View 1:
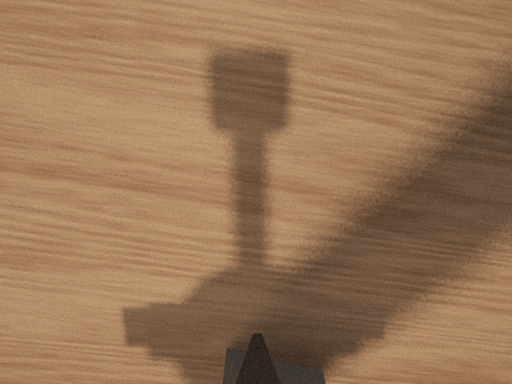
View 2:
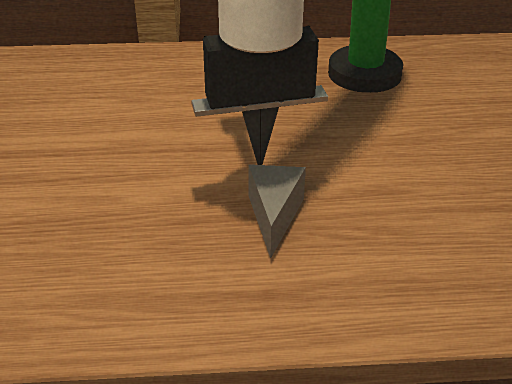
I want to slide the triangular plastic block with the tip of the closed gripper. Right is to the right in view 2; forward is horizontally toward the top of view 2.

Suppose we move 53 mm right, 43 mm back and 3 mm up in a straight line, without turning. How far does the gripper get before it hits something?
About 39 mm
